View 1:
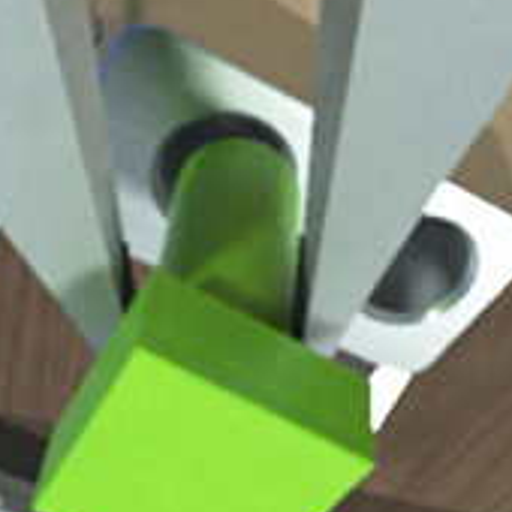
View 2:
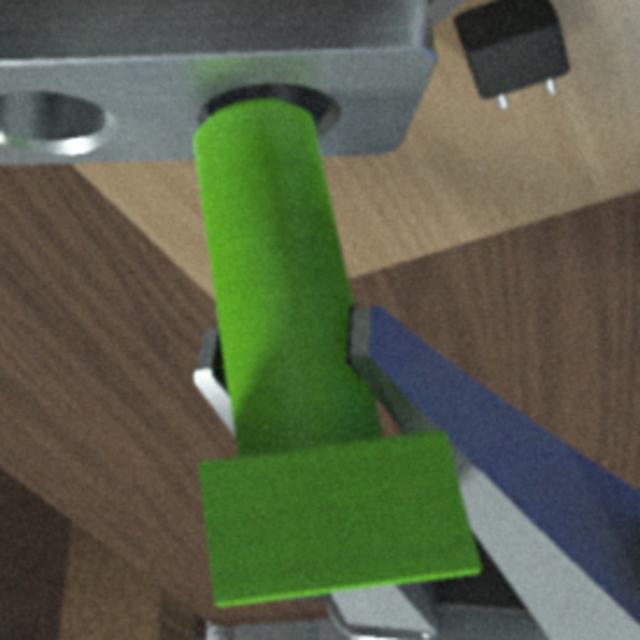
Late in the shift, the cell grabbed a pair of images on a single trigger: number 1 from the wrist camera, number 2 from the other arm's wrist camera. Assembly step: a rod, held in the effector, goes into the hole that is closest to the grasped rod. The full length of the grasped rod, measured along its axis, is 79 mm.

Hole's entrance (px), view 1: (224, 180)
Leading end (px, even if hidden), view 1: (239, 193)
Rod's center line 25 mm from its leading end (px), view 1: (227, 267)
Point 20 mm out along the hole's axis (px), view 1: (227, 242)
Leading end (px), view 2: (251, 124)
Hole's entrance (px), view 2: (268, 118)
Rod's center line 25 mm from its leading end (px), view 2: (273, 243)
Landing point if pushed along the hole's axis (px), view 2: (251, 118)
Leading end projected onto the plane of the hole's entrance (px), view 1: (238, 189)
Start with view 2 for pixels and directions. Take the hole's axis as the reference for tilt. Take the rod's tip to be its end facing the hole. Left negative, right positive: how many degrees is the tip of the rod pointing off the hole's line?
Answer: -7°
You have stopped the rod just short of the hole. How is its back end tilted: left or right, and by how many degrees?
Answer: Right, 7°
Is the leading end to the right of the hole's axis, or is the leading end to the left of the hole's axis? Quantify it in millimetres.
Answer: 3.4 mm left
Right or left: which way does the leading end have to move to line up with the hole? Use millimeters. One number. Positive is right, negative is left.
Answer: +3.4
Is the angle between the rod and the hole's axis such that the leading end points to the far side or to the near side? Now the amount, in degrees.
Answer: 1 degree to the far side
